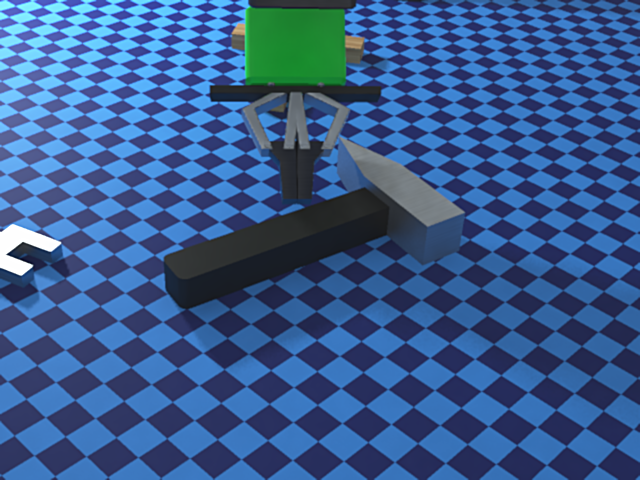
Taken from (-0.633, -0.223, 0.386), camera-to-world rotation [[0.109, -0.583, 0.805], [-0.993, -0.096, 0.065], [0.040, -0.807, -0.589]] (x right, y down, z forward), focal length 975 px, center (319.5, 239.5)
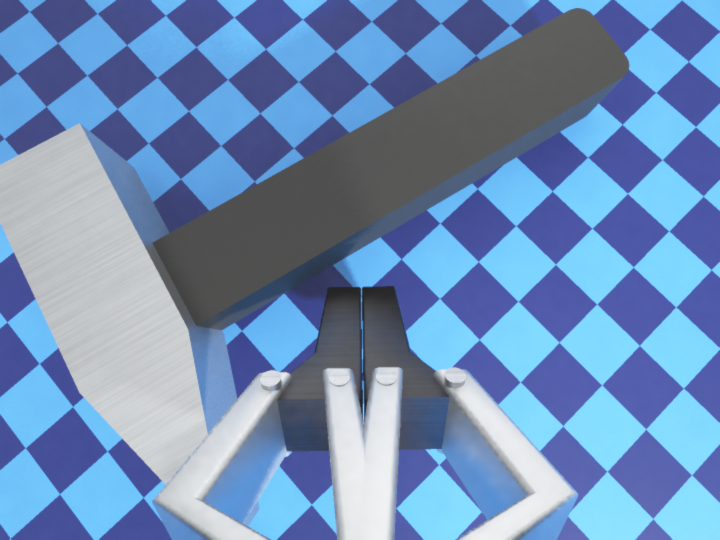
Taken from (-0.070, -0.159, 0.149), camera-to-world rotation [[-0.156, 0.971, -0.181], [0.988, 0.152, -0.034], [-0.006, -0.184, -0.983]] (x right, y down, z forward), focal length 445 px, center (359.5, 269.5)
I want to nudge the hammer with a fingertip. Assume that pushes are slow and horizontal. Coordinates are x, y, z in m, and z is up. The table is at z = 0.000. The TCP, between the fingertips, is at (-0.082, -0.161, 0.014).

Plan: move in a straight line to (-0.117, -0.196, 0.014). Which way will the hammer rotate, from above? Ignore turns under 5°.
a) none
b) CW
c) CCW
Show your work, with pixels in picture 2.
The push goes from (361, 311) to (272, 188).
In picture 2, it goes mostly up.
The center of mass is at (154, 291).
The push's line passes right of the center of mass.
Pushing up, right of the center of mass, turns it counterclockwise.
Answer: c
